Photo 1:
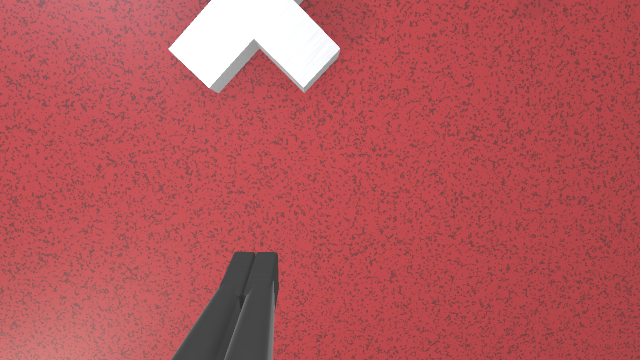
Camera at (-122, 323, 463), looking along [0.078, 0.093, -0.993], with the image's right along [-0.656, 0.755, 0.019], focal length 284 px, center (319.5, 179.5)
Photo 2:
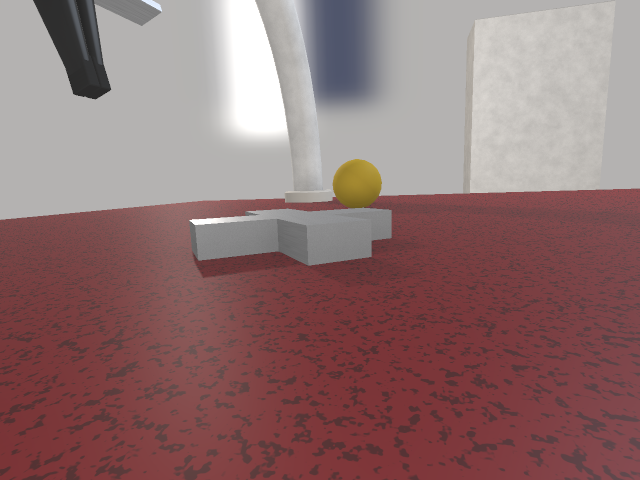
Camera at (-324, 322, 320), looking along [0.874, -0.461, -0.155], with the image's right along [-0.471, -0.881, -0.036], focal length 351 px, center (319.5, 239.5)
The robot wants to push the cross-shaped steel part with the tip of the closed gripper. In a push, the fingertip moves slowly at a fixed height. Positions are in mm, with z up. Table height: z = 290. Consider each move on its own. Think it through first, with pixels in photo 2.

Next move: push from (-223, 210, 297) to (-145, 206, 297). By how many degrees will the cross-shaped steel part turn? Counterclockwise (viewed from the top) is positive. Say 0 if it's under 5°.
Center of mass: (295, 229)
Path: (446, 236) to (351, 221)
Looking along the push, its line passes 42 mm right of the center of mass.
Pushing on the right turns it counterclockwise.
Answer: 35

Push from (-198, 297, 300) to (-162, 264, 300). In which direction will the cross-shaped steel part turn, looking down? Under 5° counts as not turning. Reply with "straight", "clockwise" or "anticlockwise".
Center of mass: (295, 229)
Path: (215, 245) to (269, 227)
Looking along the push, its line passes 9 mm left of the center of mass.
Pushing on the left turns it clockwise.
Answer: clockwise
